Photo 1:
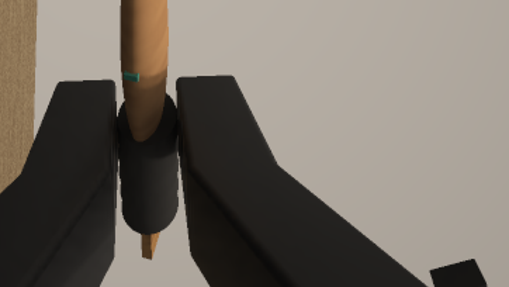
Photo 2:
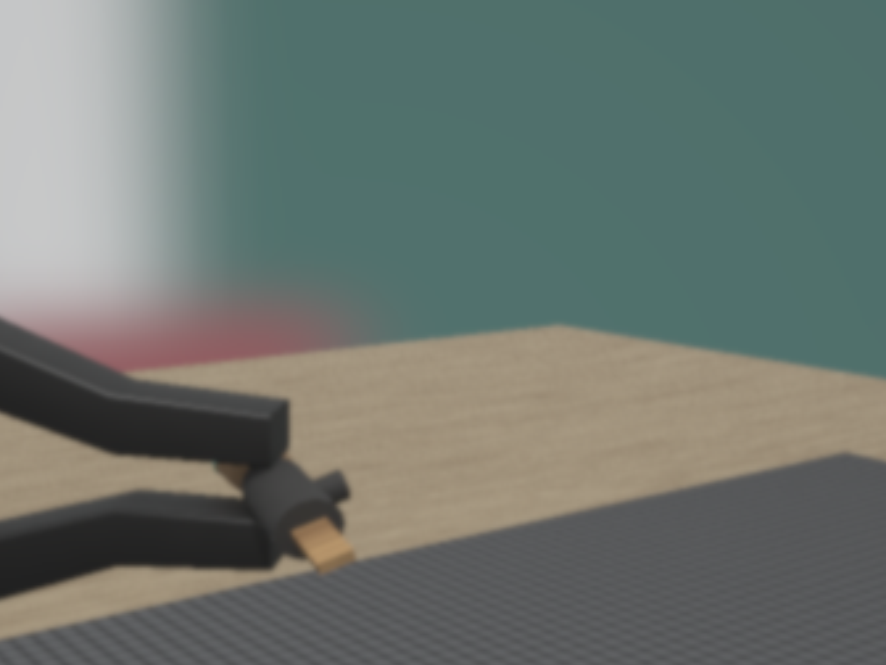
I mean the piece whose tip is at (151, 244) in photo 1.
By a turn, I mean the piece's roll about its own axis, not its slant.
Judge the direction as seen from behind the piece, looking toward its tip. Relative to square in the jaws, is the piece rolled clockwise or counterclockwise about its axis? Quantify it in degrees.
Clockwise, 18 degrees
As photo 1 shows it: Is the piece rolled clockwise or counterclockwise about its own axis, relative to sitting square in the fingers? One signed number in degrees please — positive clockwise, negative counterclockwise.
+18
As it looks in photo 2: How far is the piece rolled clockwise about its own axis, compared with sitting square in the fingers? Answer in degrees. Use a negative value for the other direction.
-18
